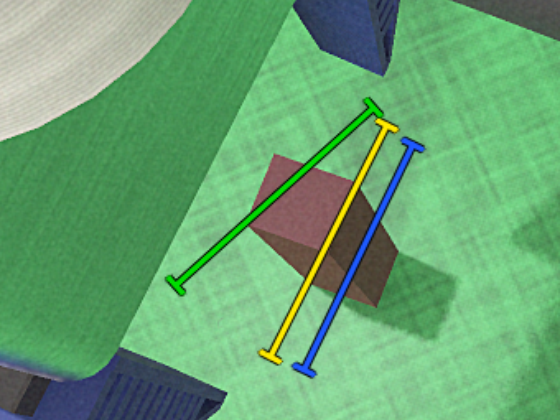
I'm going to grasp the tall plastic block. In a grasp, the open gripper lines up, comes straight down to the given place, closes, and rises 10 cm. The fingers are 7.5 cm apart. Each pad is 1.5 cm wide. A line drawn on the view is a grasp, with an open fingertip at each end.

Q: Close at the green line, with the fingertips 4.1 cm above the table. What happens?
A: It slips out as the fingers close.
